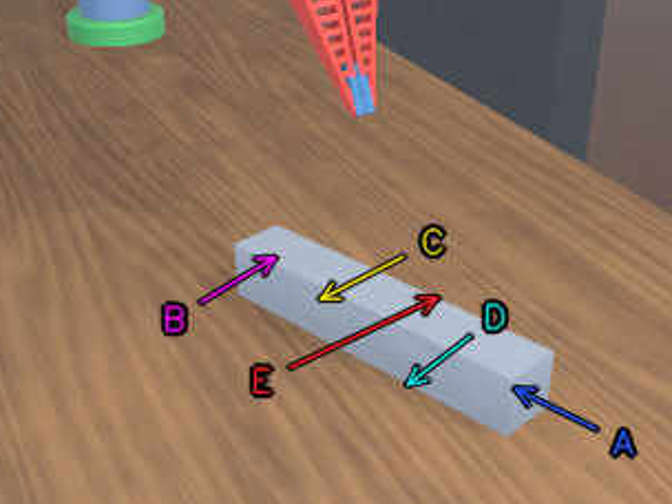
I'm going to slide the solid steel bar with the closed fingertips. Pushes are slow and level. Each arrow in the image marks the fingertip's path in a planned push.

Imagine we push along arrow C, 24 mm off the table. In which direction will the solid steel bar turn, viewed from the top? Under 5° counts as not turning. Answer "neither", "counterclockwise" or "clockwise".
counterclockwise
